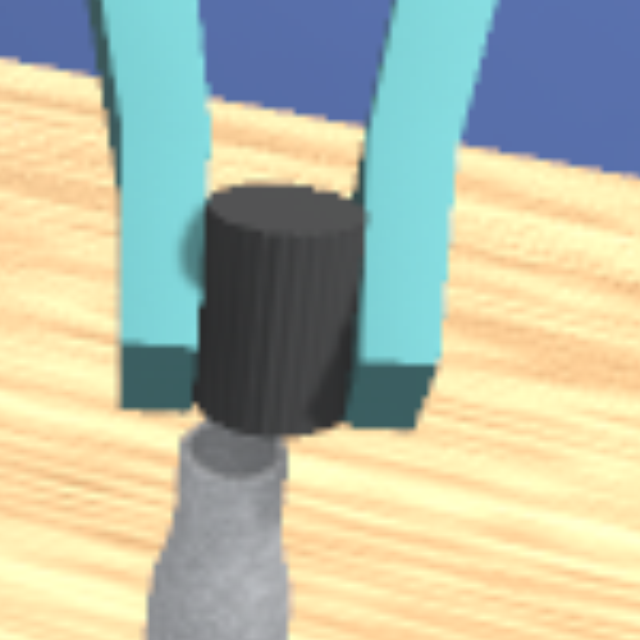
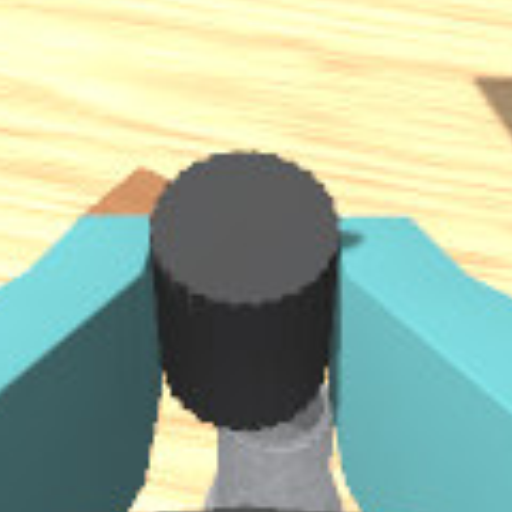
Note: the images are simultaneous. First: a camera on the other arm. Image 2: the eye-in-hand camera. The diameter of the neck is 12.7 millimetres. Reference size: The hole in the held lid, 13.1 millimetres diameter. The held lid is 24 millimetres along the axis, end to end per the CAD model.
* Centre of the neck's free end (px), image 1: [234, 448]
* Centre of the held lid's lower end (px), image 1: [268, 404]
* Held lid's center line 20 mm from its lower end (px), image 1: [283, 238]
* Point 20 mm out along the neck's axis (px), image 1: [248, 303]
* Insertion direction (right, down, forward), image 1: [-0.05, 0.85, 0.52]
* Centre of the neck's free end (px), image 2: [275, 404]
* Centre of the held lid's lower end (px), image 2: [244, 358]
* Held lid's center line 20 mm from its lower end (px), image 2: [245, 247]
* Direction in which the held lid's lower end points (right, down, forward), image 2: [0.00, 0.61, 0.79]
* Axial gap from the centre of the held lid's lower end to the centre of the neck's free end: 7 mm
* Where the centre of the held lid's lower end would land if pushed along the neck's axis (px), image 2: [244, 401]
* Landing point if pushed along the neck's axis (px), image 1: [263, 453]
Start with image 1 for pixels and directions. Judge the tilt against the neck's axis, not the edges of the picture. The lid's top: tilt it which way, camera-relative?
Toward the camera.
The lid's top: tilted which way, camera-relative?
Away from the camera.
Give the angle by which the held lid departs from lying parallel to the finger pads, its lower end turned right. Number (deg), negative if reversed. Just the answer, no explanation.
0
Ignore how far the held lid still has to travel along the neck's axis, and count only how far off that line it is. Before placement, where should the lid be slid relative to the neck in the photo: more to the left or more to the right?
It should be slid more to the left.
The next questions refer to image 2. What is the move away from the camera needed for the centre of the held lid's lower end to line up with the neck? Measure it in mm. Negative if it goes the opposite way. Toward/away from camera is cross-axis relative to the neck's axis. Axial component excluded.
0
